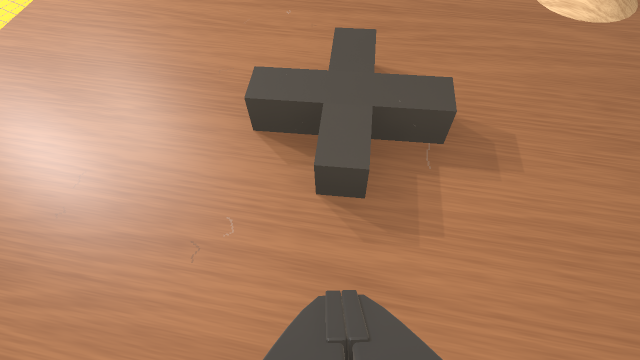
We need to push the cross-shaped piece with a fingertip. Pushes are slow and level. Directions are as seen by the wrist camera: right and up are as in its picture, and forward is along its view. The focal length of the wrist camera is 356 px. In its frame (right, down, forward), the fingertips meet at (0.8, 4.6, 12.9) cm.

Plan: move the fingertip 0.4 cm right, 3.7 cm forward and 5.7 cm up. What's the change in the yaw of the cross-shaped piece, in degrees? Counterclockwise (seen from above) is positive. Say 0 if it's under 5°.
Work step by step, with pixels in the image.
The push goes from (341, 308) to (345, 156).
In the image, it goes mostly up.
The center of mass is at (348, 105). Projected to the push's height, it's at (348, 114).
The push's line passes through the center of mass.
Pushing up, through the center of mass, slides it with almost no turn.
Answer: 0
